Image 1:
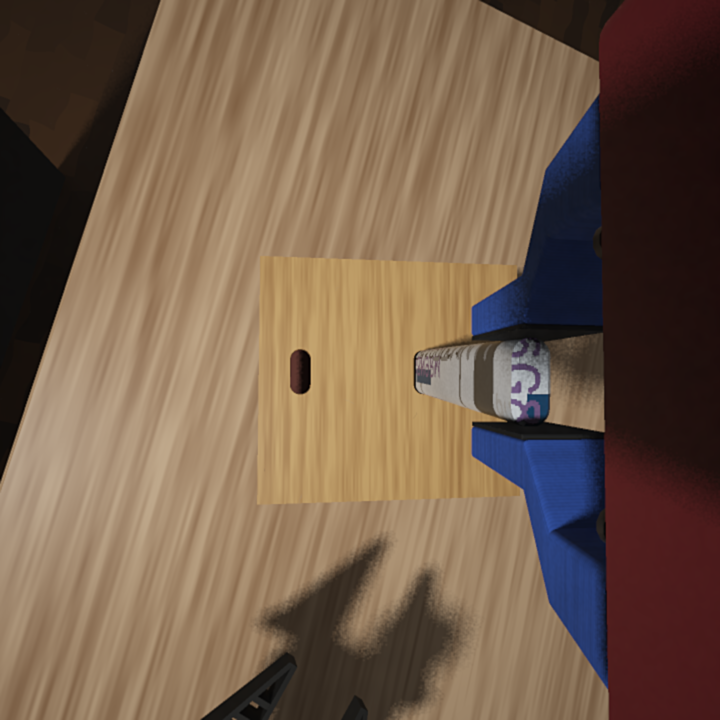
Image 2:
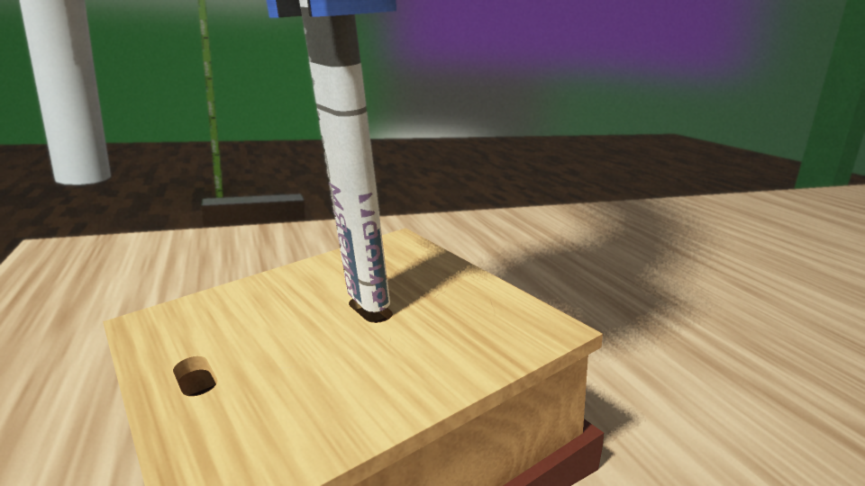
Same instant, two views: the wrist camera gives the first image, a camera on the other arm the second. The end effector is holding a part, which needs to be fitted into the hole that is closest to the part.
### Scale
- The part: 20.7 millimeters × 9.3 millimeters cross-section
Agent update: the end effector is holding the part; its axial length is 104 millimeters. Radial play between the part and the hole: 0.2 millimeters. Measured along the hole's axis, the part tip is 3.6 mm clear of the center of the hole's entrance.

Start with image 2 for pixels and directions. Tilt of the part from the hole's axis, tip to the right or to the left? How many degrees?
1° right

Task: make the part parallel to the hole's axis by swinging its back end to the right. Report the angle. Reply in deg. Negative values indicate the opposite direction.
1

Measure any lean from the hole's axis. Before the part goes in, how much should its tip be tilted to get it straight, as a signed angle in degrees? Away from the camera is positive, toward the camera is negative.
-3°
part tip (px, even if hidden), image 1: (425, 371)
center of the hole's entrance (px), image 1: (423, 372)
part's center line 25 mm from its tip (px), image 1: (439, 373)
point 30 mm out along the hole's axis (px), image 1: (443, 371)
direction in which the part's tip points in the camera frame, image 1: [-0.08, 0.00, 1.00]
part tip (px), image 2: (368, 299)
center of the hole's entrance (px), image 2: (370, 308)
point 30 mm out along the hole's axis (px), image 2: (360, 228)
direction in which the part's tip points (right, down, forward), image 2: [0.07, 0.89, 0.46]
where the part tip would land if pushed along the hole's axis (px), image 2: (369, 308)
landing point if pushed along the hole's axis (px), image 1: (423, 372)

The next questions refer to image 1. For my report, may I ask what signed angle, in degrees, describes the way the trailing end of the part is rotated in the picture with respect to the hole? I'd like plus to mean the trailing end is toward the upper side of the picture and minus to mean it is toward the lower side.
-2°
